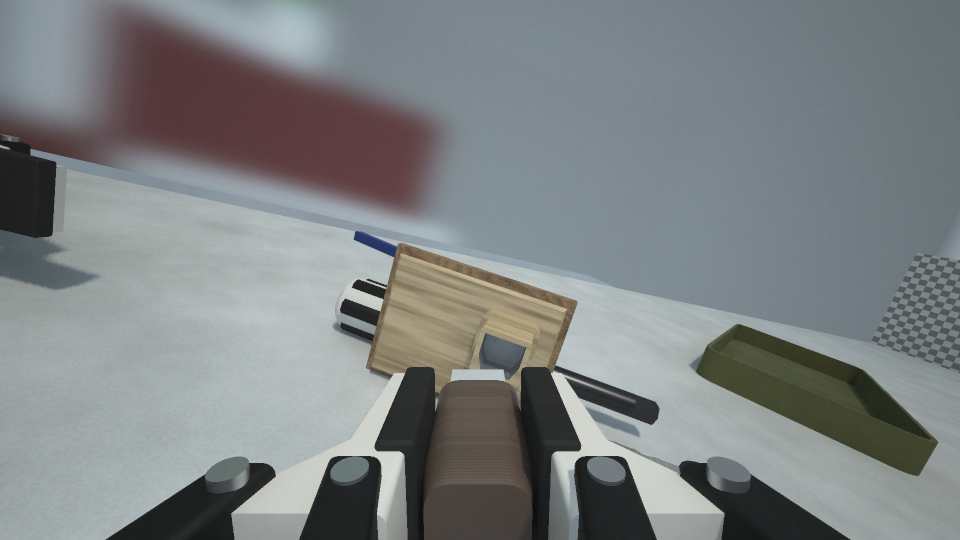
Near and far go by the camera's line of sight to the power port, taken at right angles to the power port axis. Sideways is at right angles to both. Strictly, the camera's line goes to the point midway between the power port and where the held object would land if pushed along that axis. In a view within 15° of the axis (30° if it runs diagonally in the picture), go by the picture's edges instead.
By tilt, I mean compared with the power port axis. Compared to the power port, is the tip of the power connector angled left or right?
Left.
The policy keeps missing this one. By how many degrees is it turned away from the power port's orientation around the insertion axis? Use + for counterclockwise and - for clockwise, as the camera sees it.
16.6°
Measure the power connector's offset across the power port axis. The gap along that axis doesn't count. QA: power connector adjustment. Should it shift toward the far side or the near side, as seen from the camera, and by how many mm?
Near side, 2.1 mm
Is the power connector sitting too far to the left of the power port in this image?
Yes
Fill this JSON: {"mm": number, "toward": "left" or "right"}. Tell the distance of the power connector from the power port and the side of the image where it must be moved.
{"mm": 2.3, "toward": "right"}
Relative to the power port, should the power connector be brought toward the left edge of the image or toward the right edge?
It should be brought toward the right edge.
